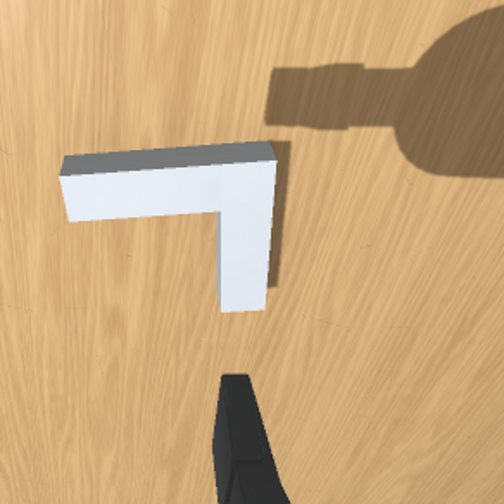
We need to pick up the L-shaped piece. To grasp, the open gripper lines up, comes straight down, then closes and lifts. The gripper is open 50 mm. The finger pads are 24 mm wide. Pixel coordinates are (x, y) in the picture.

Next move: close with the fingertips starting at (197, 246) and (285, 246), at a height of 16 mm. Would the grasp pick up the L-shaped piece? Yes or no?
Yes
